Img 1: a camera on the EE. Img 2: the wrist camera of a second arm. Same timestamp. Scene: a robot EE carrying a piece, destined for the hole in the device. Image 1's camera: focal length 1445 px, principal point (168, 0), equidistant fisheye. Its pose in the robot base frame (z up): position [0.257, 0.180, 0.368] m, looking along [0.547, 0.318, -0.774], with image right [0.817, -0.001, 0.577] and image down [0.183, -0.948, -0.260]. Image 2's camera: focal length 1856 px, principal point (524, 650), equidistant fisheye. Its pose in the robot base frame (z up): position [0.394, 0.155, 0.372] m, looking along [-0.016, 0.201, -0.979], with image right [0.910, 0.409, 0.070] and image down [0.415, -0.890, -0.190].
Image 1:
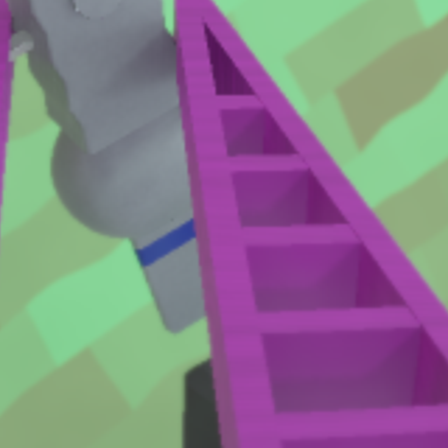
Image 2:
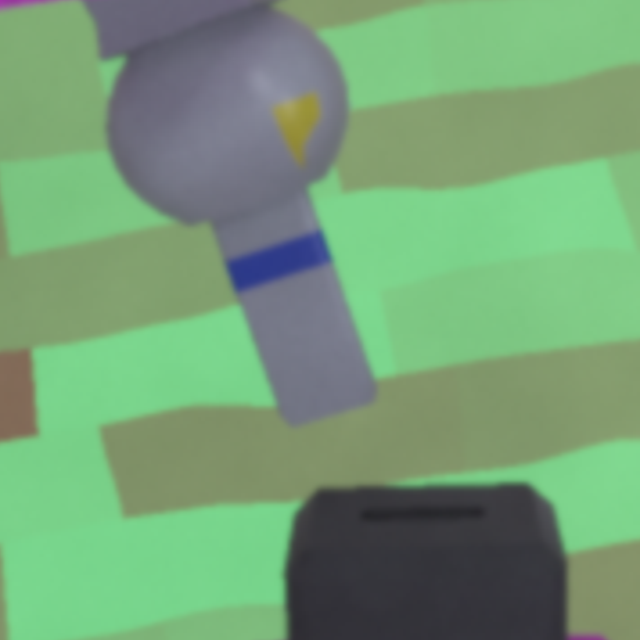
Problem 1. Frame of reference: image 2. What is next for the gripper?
Swing the piece's tail end 17 degrees to the right and 5 degrees nearer to the camera, pivoting on its tip. Roll it 13 degrees anticlockwise, as seen from its tail end. Move the piece 7.3 mm to the right and 10.1 mm nearer to the camera. Then slide it straight in.
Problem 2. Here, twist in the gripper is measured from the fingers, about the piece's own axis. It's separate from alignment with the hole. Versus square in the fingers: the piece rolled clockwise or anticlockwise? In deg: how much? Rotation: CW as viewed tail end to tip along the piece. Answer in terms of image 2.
27 degrees anticlockwise
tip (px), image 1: (197, 316)
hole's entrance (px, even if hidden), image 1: (290, 364)
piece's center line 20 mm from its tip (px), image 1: (155, 203)
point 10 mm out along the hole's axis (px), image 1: (295, 302)
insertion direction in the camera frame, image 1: [-0.01, 0.92, 0.40]
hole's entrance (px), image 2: (422, 513)
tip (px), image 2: (333, 413)
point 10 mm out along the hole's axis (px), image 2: (419, 397)
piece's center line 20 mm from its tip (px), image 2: (255, 198)
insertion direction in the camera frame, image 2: [0.00, 0.92, 0.39]
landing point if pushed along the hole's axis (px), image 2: (335, 480)
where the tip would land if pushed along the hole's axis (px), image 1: (196, 353)
